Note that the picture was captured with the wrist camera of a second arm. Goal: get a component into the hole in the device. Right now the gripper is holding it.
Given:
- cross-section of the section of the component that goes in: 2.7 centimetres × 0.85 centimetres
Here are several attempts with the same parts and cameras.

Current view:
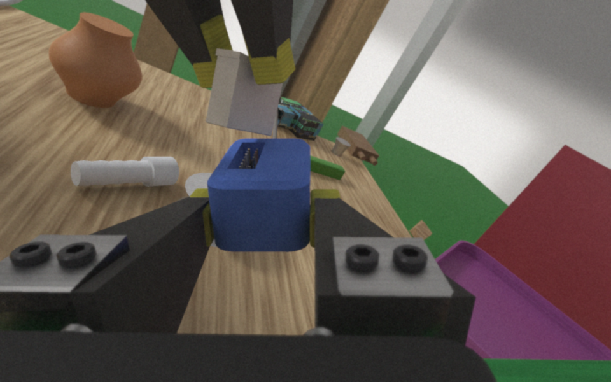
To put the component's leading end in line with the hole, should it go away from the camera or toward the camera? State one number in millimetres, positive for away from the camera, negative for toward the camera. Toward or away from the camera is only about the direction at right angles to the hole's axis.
-6.0
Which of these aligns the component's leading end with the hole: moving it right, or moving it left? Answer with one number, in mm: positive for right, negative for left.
1.7
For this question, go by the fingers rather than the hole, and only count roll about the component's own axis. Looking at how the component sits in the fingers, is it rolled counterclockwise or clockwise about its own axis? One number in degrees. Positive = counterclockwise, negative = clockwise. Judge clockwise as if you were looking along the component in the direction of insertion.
-4
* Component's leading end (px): (241, 129)
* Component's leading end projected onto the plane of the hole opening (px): (242, 149)

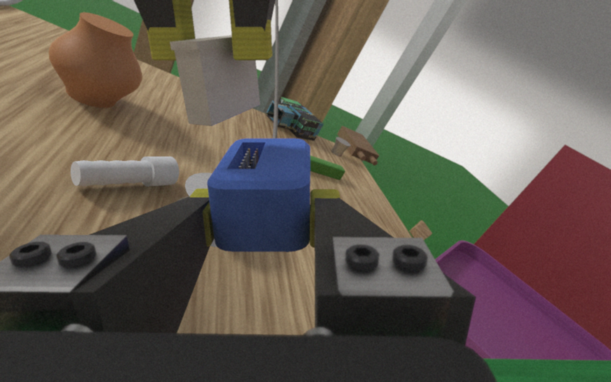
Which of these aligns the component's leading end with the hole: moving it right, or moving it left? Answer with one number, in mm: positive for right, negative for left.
5.6
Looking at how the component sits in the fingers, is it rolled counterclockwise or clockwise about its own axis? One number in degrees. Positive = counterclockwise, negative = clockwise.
-24
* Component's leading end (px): (227, 113)
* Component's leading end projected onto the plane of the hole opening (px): (231, 154)

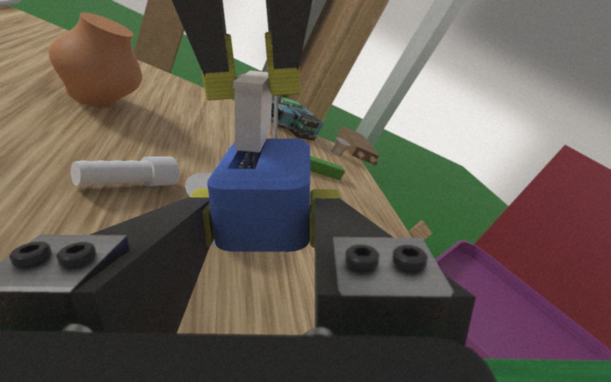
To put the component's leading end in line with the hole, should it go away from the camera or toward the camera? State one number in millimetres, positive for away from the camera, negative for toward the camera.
-12.3
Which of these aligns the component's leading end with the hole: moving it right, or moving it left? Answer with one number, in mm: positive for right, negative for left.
-2.5
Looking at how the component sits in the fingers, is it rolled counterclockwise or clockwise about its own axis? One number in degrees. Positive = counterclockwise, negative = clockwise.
-11
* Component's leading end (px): (254, 139)
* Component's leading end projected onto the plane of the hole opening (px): (254, 143)

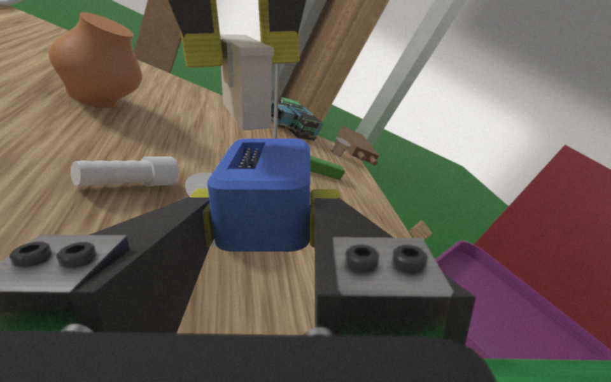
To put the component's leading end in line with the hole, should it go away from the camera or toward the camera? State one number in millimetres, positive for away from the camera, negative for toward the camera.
-0.1
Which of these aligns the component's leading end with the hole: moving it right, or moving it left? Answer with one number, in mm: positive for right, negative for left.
0.0
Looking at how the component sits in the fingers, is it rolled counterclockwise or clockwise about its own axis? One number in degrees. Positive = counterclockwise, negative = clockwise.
11
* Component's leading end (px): (245, 115)
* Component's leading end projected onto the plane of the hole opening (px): (248, 154)

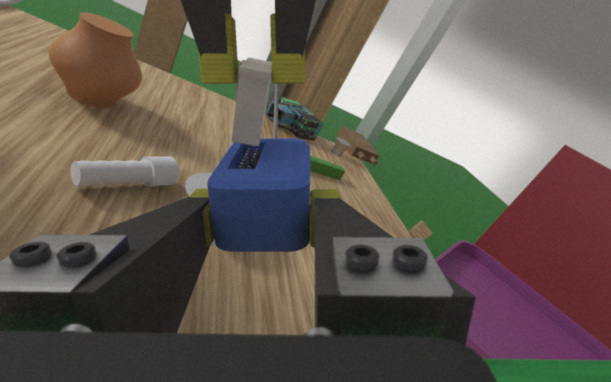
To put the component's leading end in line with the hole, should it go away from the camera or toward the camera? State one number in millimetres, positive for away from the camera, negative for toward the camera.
-4.9
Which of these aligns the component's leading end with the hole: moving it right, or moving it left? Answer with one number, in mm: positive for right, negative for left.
-0.8
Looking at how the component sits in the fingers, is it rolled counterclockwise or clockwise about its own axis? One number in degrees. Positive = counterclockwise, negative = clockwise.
0
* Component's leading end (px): (248, 132)
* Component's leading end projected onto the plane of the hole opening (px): (250, 149)

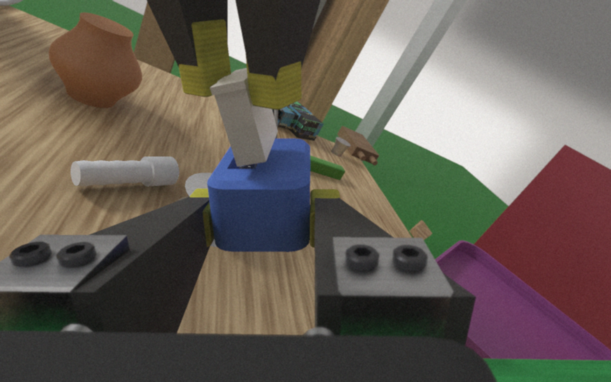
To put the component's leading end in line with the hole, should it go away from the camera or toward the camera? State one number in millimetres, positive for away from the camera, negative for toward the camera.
8.4
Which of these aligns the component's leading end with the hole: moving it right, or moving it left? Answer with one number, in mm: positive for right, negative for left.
-3.9
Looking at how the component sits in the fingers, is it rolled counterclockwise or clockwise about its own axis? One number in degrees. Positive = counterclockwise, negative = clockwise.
28
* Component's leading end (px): (259, 148)
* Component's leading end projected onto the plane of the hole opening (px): (260, 162)
